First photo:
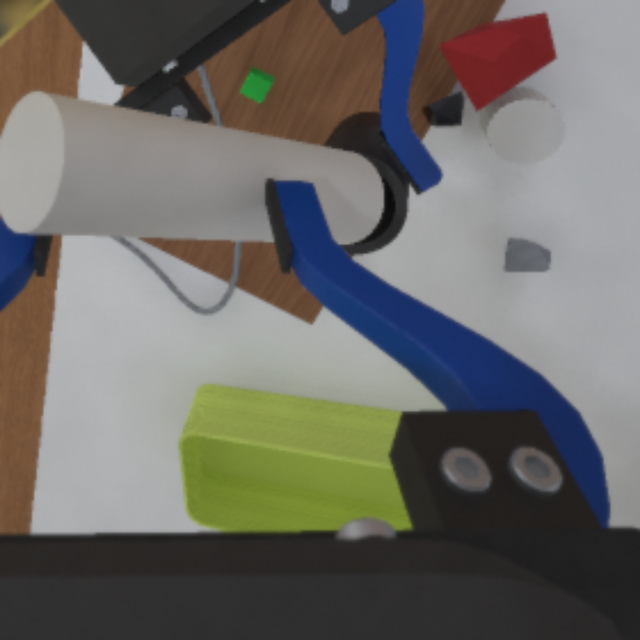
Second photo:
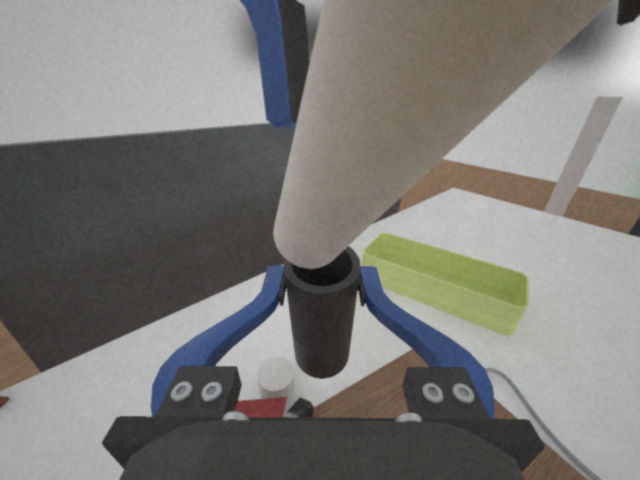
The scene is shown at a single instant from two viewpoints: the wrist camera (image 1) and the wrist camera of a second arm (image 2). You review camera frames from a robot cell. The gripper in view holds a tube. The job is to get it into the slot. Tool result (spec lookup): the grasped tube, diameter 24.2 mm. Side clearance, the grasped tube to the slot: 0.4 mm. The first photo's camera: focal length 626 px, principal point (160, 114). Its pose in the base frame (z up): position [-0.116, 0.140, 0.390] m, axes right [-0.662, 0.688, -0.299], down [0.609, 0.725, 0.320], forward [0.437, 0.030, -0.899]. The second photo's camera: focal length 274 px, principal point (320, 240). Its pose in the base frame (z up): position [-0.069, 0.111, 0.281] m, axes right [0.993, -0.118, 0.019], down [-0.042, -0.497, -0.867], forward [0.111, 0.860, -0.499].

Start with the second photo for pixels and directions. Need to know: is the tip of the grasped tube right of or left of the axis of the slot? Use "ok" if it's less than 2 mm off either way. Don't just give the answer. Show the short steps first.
Tip at (308, 234), slot at (322, 262)
Gap along the axis ≈ 19.7 mm
Pushed straight in, it lands at (310, 273)
Its miss has a component of 12.1 px left
Scale that way ≈ 2.49 px/mm
Offset = 12.1 / 2.49 = 4.9 mm
So: left

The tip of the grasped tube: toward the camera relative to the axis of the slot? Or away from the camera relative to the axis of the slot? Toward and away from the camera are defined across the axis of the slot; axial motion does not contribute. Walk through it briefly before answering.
The second photo: tip at (308, 234), slot at (322, 262)
The first photo: tip at (344, 197), slot at (350, 203)
Let g be the gap along the axis, d the offset away from the second photo's camera, and s the offset to the right in the second photo
s ≈ -4.9 mm
In the second photo it looks 9.7 mm out along the axis: 0.71 g + 0.7 d + 0.02 s = 9.7
In the first photo it looks -1.8 mm across the axis (right is positive): 0.8 d - 0.6 s = -1.8
Solving: g = 19.6 mm, d = -5.9 mm
So: toward

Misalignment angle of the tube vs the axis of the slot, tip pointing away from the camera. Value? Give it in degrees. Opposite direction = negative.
31

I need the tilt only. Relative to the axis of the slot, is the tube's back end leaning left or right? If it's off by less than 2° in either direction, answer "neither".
right
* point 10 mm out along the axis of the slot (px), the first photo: (346, 213)
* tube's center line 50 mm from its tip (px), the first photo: (207, 181)
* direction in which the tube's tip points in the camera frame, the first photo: [0.77, 0.15, 0.62]
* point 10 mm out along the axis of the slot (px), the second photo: (322, 244)
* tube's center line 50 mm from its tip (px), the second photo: (363, 139)
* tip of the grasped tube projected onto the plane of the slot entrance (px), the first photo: (352, 178)

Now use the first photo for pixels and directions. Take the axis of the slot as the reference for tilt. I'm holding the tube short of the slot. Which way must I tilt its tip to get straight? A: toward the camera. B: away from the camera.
A

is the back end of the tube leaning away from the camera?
no

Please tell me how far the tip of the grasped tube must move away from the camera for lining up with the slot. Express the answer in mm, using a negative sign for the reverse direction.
7.5

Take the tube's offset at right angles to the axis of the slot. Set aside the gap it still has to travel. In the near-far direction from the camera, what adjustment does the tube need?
Move it farther from the camera.
